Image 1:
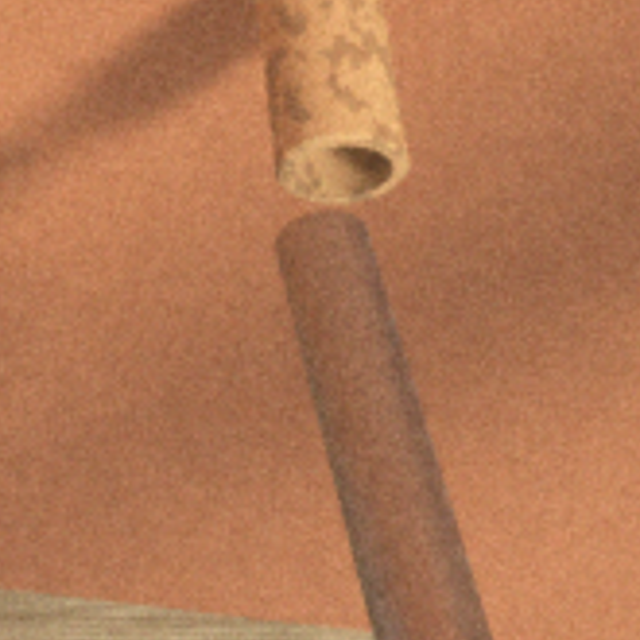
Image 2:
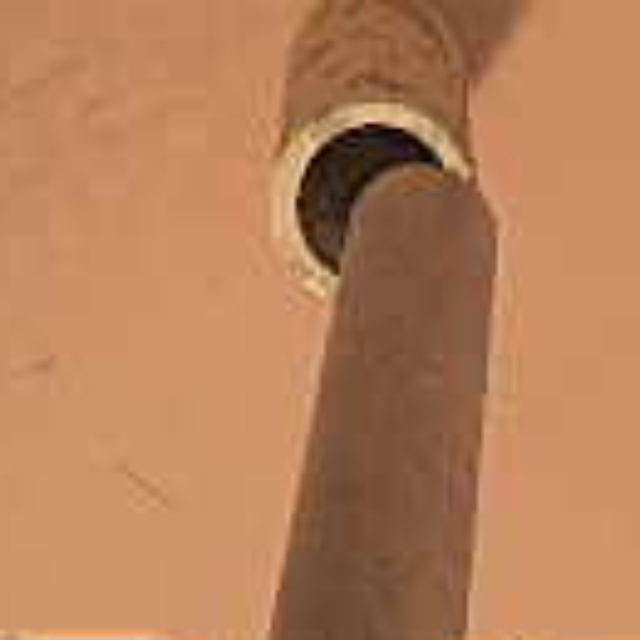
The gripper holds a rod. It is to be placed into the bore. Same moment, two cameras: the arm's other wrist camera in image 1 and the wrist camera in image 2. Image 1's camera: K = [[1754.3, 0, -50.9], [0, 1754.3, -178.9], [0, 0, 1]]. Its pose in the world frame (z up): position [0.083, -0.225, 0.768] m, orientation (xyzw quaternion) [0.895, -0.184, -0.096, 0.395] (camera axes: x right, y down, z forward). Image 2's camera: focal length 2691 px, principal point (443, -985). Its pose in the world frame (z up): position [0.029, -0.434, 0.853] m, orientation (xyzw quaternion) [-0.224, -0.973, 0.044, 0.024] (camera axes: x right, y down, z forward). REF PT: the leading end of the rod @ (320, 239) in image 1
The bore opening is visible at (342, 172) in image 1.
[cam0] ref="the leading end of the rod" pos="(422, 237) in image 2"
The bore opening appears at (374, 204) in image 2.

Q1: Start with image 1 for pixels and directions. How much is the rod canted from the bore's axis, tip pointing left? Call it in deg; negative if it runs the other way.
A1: 7.1
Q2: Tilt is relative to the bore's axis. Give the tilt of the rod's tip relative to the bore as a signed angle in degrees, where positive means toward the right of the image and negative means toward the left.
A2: -7.1°
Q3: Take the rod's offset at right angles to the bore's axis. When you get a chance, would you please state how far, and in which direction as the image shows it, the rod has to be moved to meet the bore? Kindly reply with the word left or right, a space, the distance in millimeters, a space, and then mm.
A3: right 3 mm
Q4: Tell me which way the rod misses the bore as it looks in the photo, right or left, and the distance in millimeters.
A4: Left, 3 millimeters
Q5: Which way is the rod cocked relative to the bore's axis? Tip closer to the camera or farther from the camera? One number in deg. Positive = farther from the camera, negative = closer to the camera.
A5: 6.9
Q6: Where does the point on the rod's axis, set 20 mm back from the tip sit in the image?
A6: (372, 424)
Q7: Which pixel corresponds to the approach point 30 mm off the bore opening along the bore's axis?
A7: (384, 468)
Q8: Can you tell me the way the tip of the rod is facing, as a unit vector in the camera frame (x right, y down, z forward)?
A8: [-0.07, -0.64, 0.77]
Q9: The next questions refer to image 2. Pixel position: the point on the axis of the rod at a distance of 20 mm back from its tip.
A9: (396, 426)
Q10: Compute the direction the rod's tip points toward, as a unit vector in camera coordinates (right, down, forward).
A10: [0.06, -0.05, 1.00]
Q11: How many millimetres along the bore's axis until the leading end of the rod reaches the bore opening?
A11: 7 mm
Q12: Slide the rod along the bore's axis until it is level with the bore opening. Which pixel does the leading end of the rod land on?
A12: (420, 196)
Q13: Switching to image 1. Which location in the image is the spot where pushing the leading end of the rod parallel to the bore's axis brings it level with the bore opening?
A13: (312, 173)
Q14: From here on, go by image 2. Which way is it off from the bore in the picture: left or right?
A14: Right
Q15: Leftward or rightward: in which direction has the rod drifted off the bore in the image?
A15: Rightward
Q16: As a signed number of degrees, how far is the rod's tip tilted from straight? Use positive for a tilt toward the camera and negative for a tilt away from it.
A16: +8.4°
